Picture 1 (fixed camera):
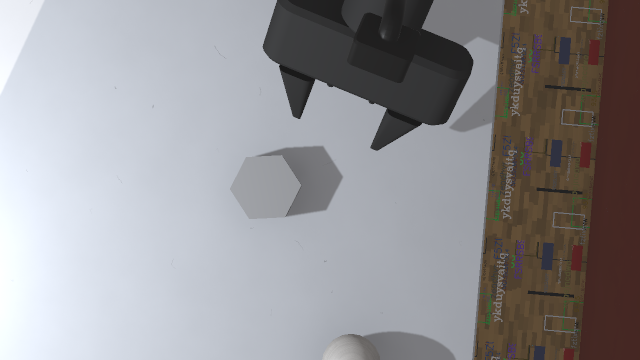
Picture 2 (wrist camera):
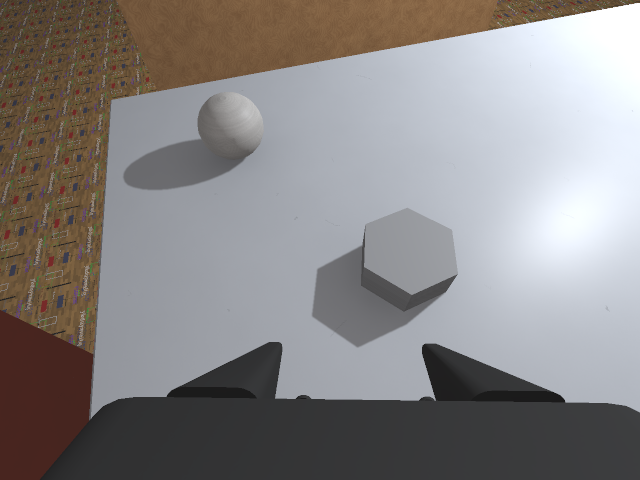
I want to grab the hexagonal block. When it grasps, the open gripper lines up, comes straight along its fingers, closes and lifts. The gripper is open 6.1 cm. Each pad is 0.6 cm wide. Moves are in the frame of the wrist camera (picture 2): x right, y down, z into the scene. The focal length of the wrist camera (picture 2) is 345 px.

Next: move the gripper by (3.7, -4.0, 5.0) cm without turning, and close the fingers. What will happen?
It's held firmly, and lifts cleanly.

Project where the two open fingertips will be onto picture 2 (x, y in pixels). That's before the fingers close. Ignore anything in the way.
(355, 253) and (461, 253)

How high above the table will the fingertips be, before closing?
2.0 cm

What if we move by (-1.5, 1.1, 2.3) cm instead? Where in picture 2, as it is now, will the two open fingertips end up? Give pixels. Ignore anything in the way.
(256, 355) and (377, 356)

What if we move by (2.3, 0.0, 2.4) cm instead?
(333, 333) and (454, 333)

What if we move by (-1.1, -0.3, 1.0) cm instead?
(261, 334) and (392, 335)

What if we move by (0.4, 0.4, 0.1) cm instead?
(292, 356) and (430, 357)
